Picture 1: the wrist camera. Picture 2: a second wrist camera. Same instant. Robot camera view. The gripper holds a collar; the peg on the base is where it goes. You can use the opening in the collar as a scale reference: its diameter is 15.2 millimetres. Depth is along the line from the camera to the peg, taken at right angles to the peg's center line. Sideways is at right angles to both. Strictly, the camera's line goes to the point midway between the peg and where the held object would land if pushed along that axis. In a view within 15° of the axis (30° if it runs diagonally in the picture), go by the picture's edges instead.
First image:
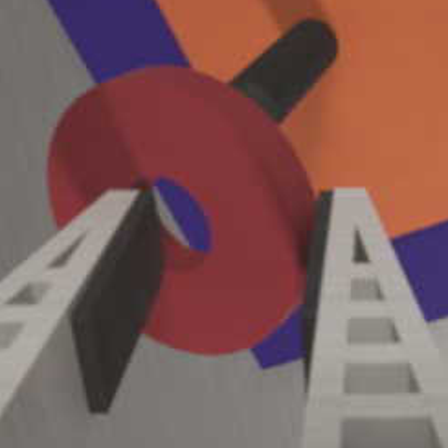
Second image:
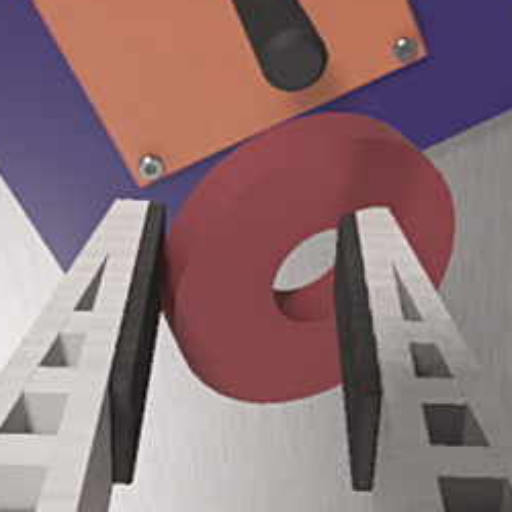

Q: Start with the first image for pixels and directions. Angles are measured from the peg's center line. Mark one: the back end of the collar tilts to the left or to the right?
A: left
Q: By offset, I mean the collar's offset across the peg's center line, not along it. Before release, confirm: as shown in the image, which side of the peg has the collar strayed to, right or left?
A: Right
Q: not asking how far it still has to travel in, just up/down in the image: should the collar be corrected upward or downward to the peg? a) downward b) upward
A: a
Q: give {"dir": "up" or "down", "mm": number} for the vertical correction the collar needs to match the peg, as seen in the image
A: {"dir": "down", "mm": 4.1}
